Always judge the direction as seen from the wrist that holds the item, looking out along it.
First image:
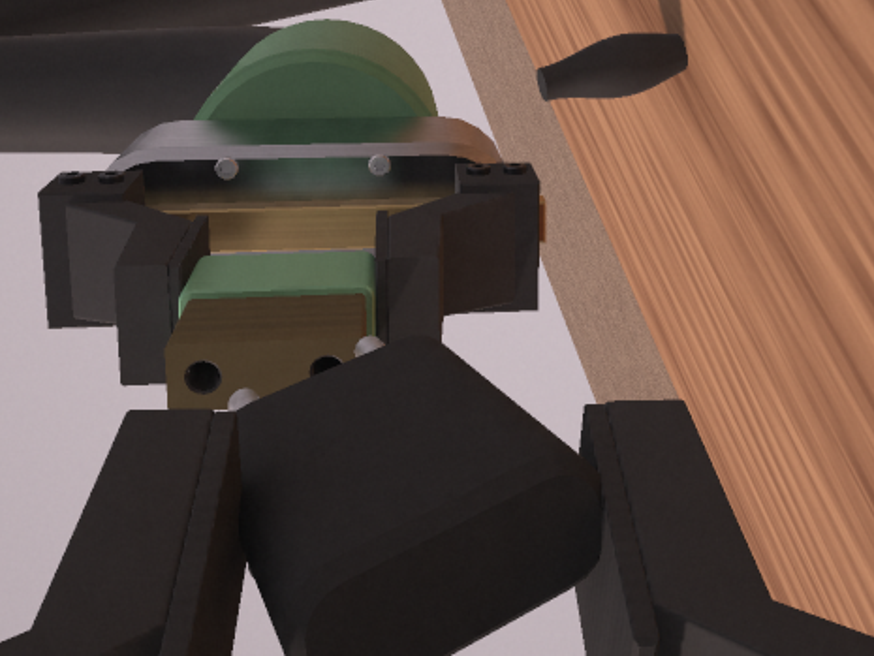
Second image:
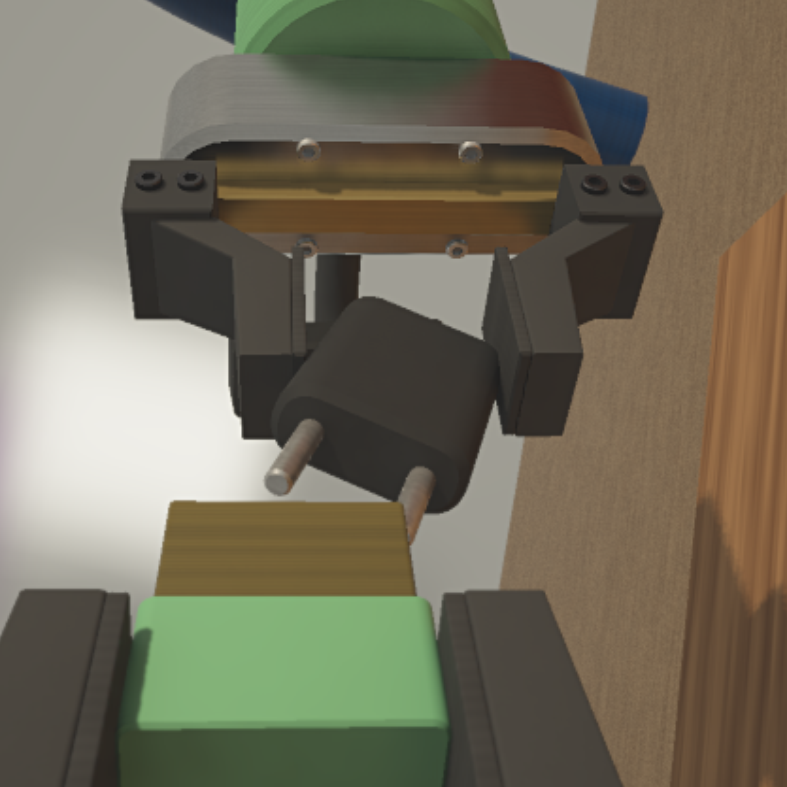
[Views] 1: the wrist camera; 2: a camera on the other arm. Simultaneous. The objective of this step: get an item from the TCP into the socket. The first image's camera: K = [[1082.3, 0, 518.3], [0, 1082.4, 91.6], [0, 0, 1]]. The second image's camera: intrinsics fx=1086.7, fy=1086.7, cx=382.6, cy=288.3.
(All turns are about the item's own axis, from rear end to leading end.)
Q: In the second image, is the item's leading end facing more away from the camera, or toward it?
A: Toward
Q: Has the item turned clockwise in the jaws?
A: No
